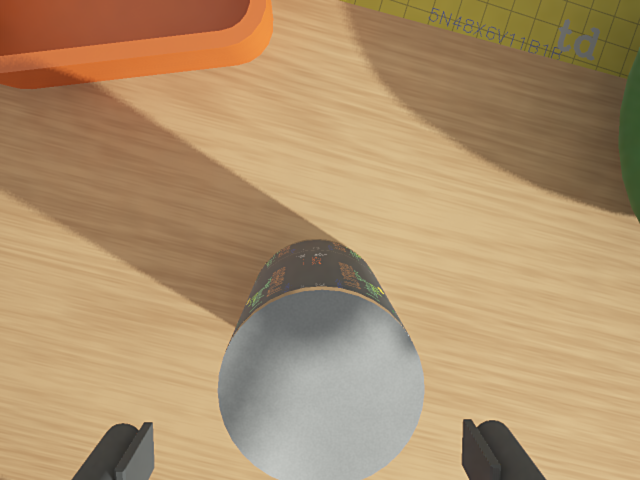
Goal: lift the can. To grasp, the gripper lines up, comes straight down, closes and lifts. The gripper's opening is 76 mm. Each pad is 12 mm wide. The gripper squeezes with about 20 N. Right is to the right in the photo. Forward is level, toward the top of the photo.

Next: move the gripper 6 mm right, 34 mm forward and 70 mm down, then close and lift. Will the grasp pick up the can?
No.

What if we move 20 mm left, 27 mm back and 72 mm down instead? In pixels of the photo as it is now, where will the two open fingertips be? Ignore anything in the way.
(150, 425) and (357, 423)

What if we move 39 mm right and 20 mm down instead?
(311, 409) and (580, 407)
